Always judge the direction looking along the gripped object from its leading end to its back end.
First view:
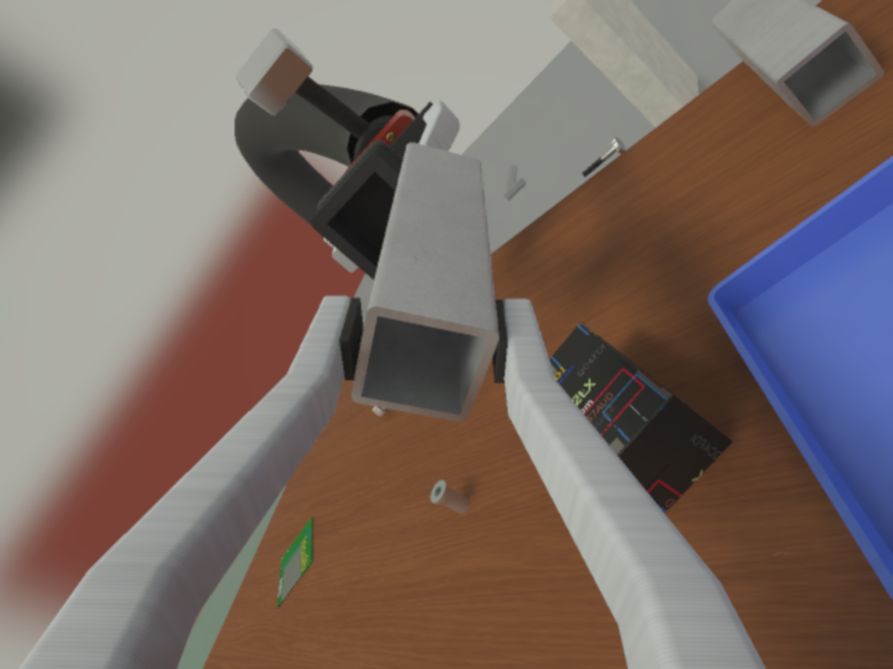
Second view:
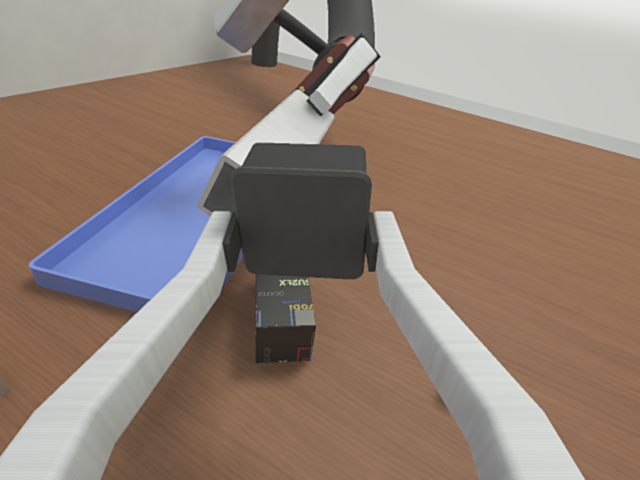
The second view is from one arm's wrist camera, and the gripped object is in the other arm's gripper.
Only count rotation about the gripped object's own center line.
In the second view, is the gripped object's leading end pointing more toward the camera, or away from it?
toward

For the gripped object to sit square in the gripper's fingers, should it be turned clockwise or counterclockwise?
clockwise
